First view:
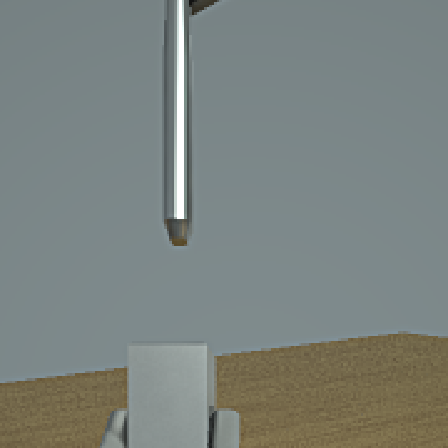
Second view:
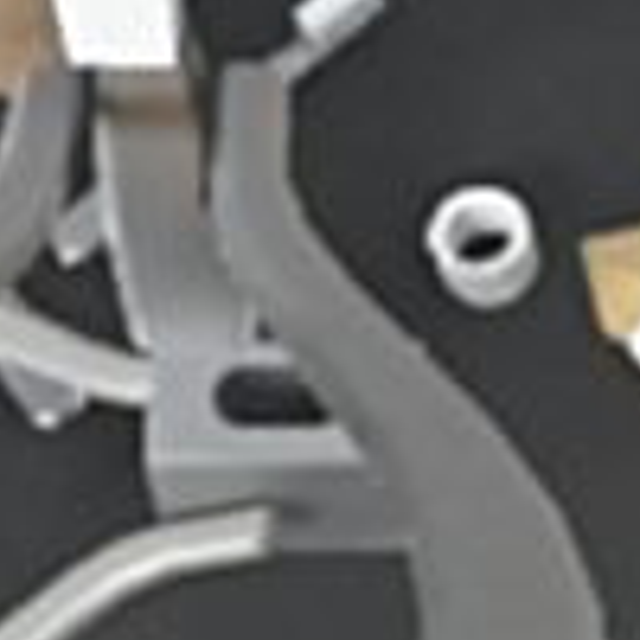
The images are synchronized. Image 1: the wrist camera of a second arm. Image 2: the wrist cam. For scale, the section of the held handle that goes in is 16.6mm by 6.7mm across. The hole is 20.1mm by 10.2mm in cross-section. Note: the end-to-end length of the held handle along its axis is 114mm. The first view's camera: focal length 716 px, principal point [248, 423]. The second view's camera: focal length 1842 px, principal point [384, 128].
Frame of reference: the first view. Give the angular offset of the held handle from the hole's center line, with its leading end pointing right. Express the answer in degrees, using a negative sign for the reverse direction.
0.0
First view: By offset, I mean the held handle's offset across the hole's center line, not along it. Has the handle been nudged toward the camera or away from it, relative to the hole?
Toward it
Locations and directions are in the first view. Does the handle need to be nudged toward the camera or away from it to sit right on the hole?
Away from it
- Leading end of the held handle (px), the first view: [178, 241]
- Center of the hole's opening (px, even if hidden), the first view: [173, 348]
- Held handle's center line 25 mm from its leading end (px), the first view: [178, 143]
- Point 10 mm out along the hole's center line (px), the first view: [173, 311]
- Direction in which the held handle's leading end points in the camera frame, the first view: [0.00, 1.00, 0.02]
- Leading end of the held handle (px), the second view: [196, 341]
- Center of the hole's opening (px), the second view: [278, 396]
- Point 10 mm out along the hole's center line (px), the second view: [276, 371]
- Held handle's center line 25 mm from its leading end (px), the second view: [183, 263]
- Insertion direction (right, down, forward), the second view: [-0.02, 0.49, 0.87]
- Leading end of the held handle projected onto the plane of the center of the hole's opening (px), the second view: [208, 411]
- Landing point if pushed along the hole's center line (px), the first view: [178, 344]
